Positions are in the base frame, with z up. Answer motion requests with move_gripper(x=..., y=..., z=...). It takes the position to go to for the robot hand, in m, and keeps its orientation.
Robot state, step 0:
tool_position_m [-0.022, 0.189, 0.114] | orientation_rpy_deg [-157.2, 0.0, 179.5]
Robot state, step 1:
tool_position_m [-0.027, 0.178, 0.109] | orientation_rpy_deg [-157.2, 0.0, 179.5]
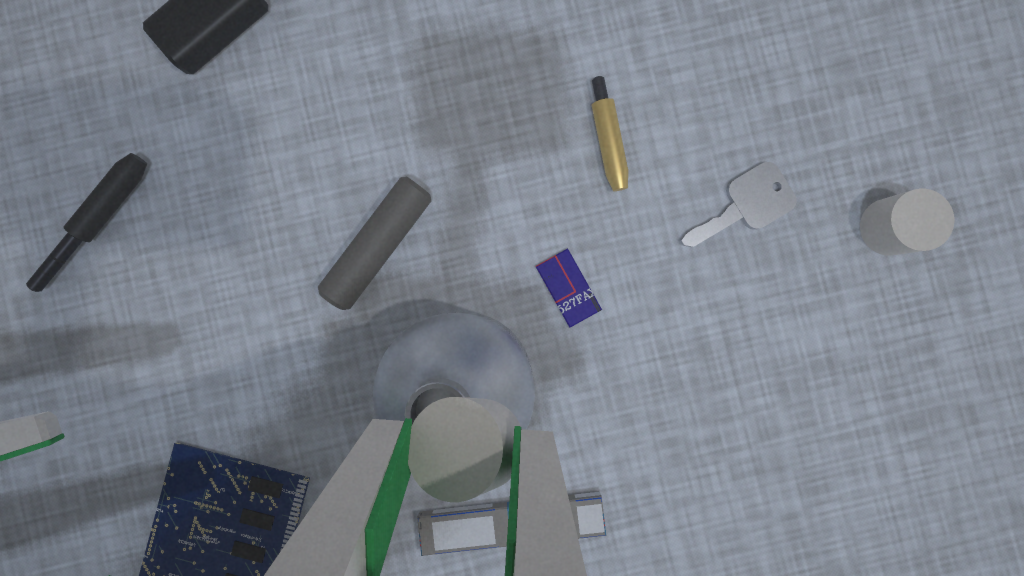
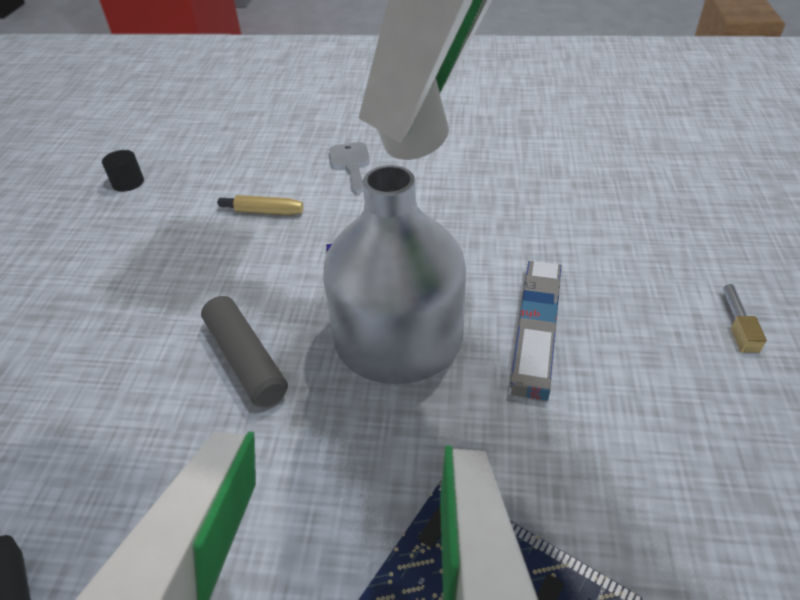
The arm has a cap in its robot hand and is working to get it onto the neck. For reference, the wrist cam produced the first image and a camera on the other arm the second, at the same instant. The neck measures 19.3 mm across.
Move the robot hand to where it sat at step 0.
move_gripper(x=-0.022, y=0.189, z=0.114)
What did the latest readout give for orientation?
[-157.2, 0.0, 179.5]
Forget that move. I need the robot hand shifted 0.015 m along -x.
move_gripper(x=-0.042, y=0.178, z=0.109)
